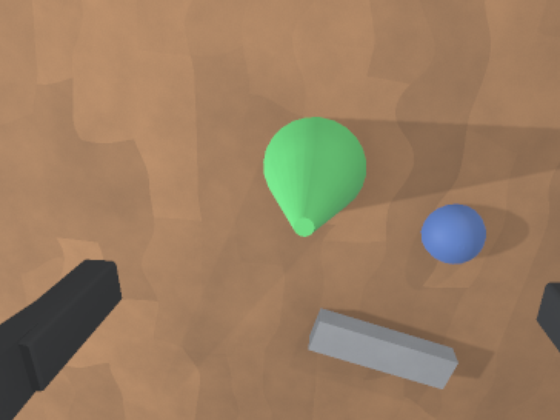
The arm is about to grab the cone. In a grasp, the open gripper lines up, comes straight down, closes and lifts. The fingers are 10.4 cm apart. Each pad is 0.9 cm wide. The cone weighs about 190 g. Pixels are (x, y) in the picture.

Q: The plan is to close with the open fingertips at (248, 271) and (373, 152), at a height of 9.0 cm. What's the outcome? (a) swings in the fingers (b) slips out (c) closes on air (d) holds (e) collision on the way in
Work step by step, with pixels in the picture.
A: Way in: clear.
The fingers overlap it by 1.6 cm from their tips.
Width at the pads: 2.0 cm
Once gripped, the pads press on it about 20° from head-on.
Weight: about 190 g
Center of mass: (312, 181), 0.1 cm horizontally from the middle of where it's gripped
The pads can hold that.
Answer: d
